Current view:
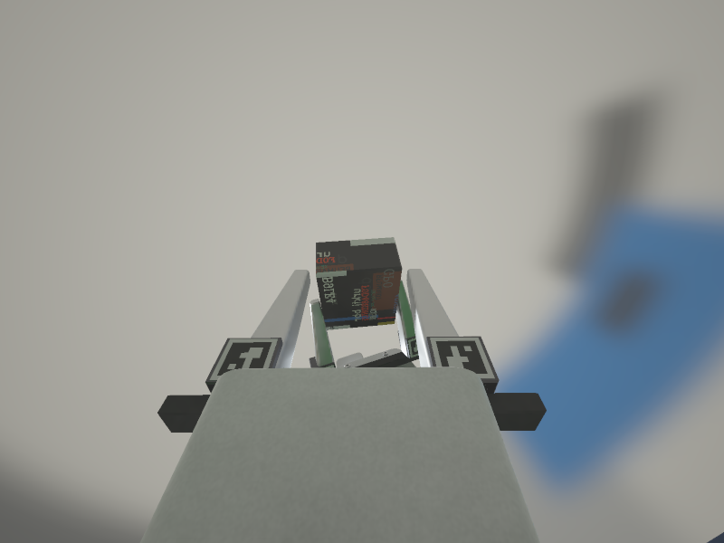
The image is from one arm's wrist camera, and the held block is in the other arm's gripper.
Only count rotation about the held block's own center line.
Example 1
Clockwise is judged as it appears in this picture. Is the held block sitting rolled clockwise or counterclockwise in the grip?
clockwise
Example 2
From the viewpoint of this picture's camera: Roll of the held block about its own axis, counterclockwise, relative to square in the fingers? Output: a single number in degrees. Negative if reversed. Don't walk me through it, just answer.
-13
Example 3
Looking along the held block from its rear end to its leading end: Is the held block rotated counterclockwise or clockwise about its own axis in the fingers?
counterclockwise
